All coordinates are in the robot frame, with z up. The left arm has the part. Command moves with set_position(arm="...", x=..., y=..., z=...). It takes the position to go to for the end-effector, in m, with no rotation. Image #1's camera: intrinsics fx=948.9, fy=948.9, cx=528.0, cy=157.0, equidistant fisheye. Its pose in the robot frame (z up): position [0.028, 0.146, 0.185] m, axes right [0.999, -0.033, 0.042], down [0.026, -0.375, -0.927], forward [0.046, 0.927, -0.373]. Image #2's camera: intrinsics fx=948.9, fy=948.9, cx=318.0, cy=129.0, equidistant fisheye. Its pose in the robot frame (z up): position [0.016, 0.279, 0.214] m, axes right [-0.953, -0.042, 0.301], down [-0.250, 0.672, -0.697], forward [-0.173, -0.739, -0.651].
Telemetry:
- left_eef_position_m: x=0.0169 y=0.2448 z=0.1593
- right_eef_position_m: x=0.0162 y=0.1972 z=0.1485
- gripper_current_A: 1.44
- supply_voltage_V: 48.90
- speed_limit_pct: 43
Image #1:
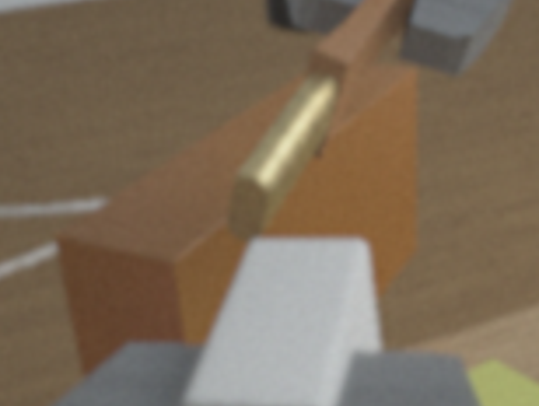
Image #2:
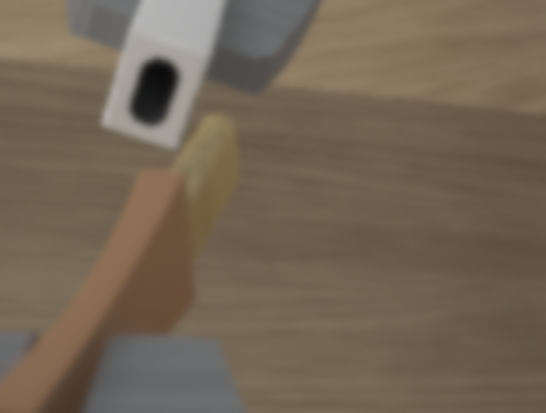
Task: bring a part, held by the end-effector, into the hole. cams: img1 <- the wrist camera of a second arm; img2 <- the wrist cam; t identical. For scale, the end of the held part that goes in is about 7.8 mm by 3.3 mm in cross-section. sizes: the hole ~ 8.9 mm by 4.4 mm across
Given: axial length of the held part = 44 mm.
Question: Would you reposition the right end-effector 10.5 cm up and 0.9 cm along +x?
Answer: set_position(arm="right", x=0.0252, y=0.1972, z=0.2535)
